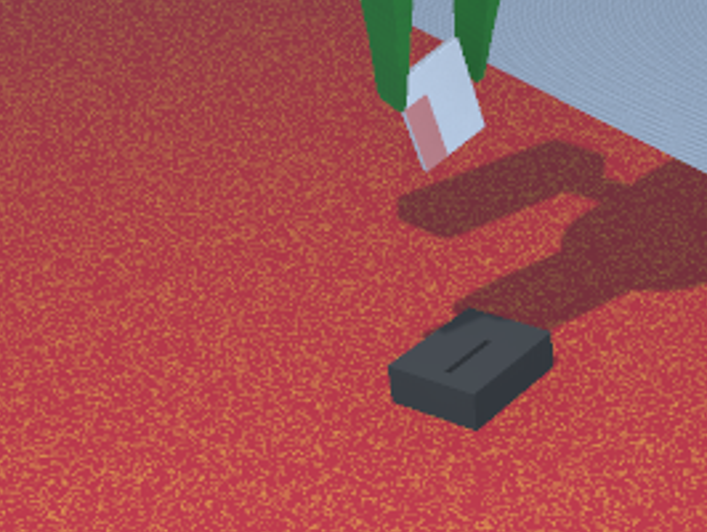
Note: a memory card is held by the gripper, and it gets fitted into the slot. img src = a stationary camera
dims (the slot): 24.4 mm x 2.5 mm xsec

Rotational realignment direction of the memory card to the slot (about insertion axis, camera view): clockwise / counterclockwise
counterclockwise
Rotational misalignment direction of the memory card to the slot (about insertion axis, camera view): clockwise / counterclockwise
clockwise
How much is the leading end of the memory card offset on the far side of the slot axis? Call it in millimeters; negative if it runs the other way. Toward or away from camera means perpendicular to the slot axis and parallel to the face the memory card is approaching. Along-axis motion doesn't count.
+1.1
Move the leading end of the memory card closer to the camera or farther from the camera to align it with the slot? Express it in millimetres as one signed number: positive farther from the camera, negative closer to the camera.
-1.1
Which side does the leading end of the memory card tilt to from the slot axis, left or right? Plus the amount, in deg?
right, 12°
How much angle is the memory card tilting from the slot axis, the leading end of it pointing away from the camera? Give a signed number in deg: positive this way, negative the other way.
+18
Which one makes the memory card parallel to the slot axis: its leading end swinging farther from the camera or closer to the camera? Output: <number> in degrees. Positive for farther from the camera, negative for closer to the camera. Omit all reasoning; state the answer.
-18
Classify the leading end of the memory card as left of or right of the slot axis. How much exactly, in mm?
right, 0.9 mm
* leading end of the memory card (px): x=454, y=148
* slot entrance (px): x=468, y=356
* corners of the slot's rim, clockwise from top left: x=444, y=371, x=486, y=339, x=492, y=341, x=450, y=373
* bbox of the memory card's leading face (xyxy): [423, 124, 485, 172]
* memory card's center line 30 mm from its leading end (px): x=426, y=65
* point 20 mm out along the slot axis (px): x=464, y=303
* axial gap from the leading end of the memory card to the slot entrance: 72.4 mm
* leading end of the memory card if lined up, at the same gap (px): x=451, y=149
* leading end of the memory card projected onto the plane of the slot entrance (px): x=471, y=354
